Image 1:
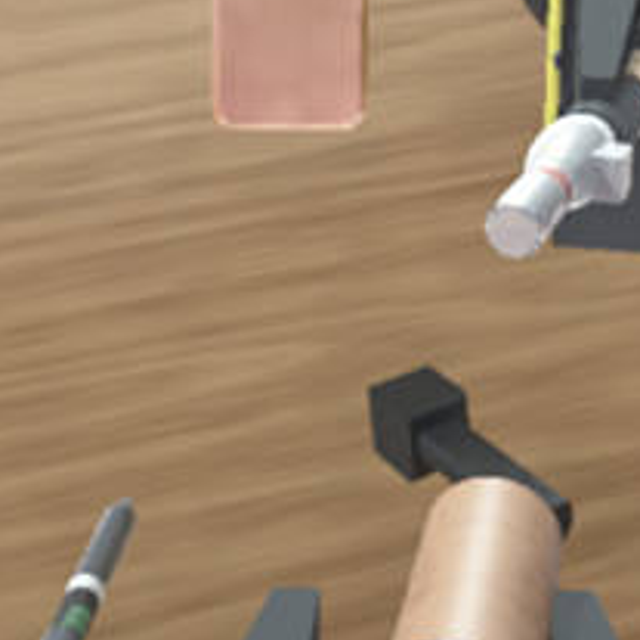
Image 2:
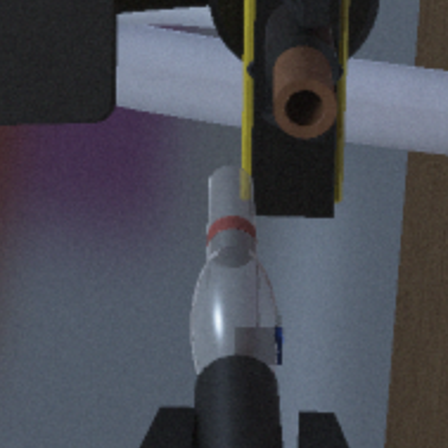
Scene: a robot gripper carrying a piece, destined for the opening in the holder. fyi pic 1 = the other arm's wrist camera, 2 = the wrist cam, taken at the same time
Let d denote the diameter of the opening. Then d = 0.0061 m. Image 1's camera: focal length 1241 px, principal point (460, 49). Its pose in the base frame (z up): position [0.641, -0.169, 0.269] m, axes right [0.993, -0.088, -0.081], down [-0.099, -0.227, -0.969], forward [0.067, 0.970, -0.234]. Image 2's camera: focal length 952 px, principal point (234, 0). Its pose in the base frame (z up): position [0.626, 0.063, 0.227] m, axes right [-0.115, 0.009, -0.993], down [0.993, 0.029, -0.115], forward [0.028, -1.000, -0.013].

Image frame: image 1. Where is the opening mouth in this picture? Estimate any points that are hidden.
(493, 538)

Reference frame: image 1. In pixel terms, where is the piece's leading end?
(513, 230)

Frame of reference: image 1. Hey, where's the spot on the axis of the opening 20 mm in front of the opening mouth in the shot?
(521, 395)

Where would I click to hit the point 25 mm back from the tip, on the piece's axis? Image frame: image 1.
(573, 159)

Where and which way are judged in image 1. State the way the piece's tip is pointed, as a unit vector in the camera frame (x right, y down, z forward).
[-0.32, 0.19, -0.93]

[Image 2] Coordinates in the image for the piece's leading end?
(230, 182)

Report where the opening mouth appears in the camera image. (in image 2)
(305, 108)

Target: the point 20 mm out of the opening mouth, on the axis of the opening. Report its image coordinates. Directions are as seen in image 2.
(310, 162)

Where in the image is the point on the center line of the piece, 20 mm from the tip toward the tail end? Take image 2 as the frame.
(233, 294)

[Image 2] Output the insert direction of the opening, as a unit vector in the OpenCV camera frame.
[0.04, -0.26, 0.96]

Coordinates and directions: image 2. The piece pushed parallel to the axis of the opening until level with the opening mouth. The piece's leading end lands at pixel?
(238, 93)

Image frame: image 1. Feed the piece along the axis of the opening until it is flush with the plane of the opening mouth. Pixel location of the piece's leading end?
(464, 407)

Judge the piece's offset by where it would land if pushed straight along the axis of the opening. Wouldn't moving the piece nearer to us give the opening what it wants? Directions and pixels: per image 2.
No

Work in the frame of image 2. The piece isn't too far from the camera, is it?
No, it isn't.

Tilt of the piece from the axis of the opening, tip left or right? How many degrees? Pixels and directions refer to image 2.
3° left

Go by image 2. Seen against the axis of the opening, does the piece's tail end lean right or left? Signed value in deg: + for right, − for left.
3

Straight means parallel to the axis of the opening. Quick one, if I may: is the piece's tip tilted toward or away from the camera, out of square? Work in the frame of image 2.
Toward

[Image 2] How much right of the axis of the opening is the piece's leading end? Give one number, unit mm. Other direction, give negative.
-11

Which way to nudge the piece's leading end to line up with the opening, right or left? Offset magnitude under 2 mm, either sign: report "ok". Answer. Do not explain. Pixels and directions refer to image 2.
Right

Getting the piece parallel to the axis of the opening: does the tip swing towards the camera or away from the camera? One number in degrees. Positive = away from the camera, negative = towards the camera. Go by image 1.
2

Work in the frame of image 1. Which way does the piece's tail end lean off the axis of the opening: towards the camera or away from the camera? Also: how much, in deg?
2° away
